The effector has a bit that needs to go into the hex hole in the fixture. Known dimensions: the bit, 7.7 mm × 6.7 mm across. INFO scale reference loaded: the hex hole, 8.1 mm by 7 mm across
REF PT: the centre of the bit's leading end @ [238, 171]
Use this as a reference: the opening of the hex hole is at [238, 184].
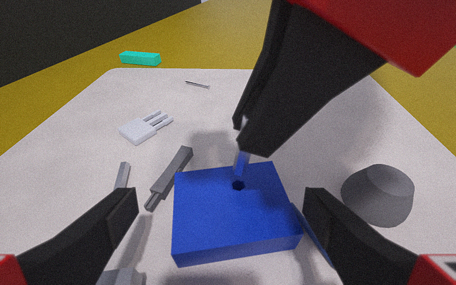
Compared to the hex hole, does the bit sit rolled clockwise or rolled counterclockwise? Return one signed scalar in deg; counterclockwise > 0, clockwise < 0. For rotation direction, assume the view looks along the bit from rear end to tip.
5

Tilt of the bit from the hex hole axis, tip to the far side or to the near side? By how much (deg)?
near side, 2 degrees

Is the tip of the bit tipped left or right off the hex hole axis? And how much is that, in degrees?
left, 7 degrees

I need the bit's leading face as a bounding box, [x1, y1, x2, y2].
[233, 167, 244, 176]

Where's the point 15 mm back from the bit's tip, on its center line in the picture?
[243, 152]

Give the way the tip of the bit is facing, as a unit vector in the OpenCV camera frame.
[-0.11, 0.75, 0.66]

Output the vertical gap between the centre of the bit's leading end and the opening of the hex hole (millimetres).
12 mm

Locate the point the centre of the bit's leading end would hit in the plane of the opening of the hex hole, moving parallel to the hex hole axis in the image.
[238, 184]
